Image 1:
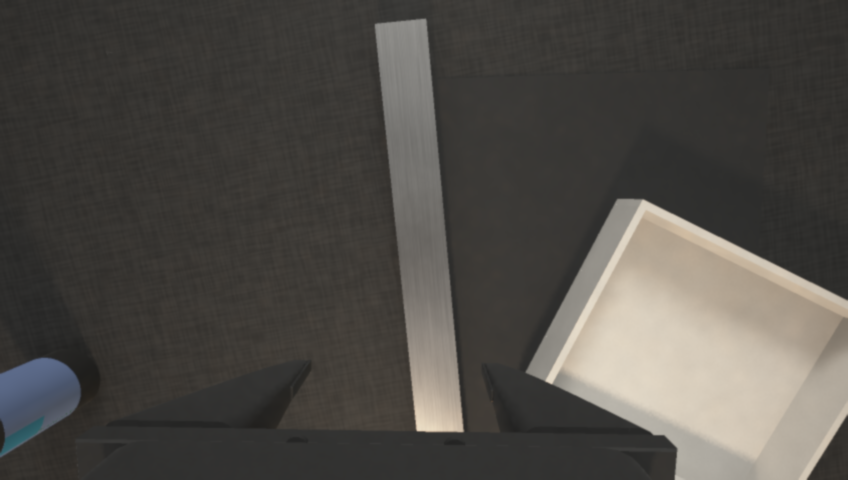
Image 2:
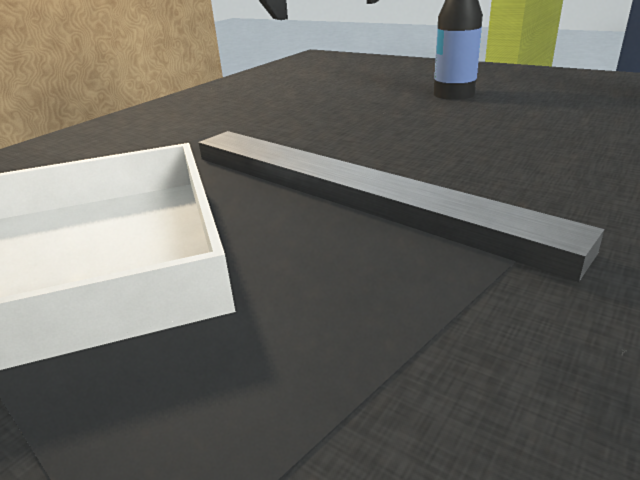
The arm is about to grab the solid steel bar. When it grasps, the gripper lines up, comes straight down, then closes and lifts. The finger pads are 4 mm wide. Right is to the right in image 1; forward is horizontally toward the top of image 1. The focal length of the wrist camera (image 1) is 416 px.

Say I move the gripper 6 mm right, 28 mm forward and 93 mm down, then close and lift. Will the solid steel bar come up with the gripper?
Yes

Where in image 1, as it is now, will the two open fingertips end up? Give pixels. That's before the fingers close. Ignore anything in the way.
[364, 254] and [471, 256]

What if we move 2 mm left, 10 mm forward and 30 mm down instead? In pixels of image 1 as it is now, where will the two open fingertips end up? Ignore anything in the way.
[325, 315] and [468, 317]

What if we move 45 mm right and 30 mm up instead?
[434, 406] and [645, 409]
